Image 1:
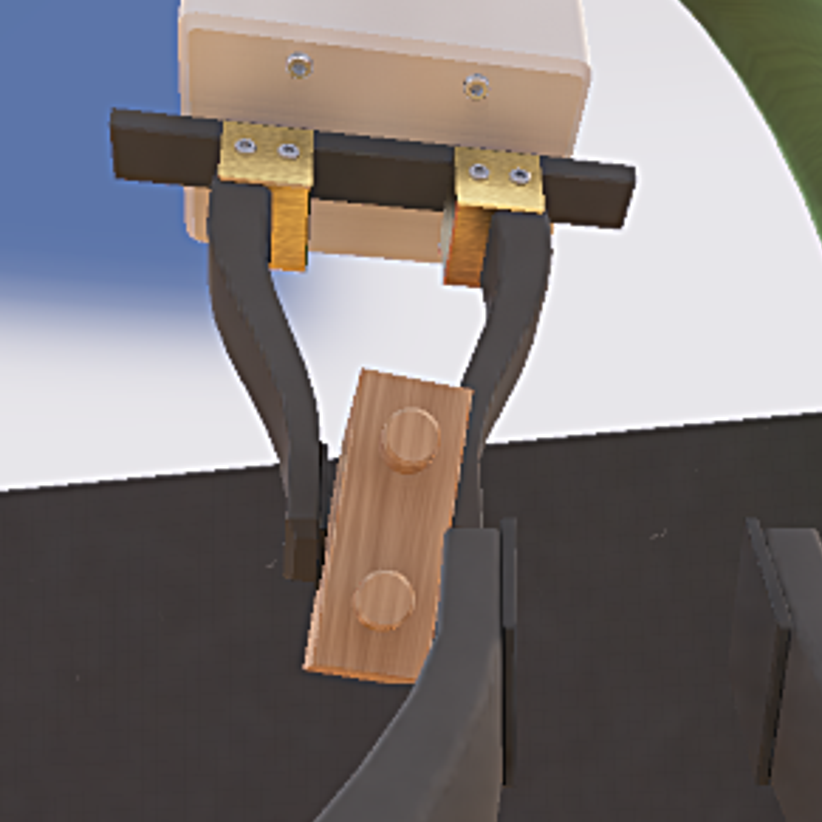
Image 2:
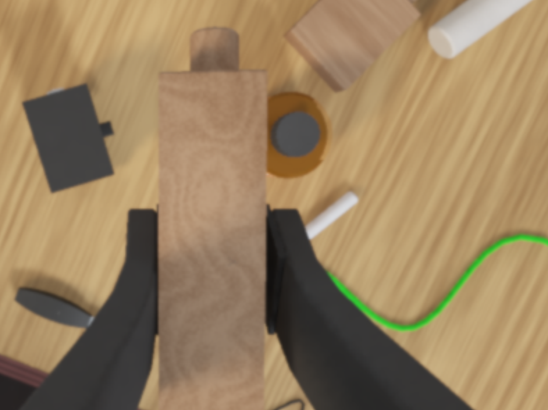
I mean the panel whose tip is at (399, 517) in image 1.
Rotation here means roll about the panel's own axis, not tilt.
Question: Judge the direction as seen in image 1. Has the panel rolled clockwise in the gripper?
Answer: yes
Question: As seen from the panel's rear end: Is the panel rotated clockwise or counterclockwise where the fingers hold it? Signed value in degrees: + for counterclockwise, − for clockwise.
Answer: 7.0
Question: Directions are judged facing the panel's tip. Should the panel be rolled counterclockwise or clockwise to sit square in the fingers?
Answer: counterclockwise
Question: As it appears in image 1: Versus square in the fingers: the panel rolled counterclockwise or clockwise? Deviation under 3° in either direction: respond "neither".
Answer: clockwise
